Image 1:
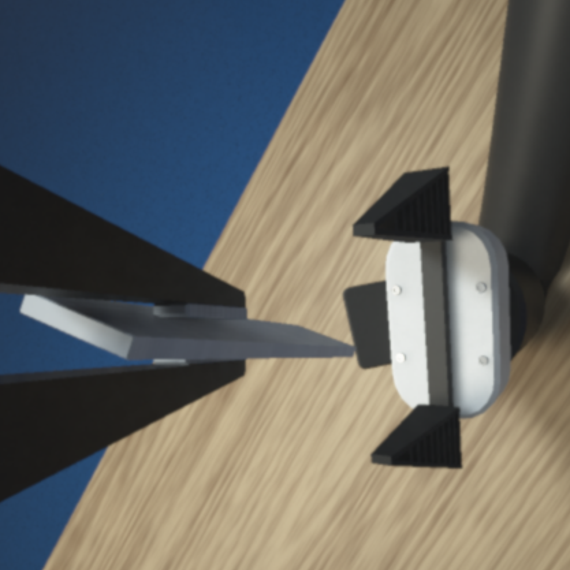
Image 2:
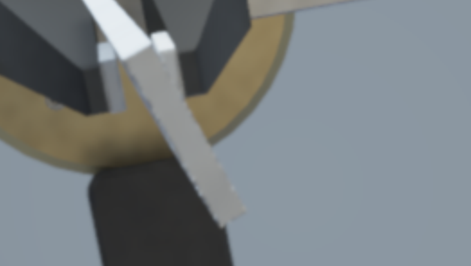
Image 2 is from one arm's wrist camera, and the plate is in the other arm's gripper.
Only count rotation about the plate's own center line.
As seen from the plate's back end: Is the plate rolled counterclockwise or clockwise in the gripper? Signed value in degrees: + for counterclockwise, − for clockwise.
-18.8
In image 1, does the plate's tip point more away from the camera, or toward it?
Away
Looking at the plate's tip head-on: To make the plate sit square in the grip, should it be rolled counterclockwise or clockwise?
Clockwise
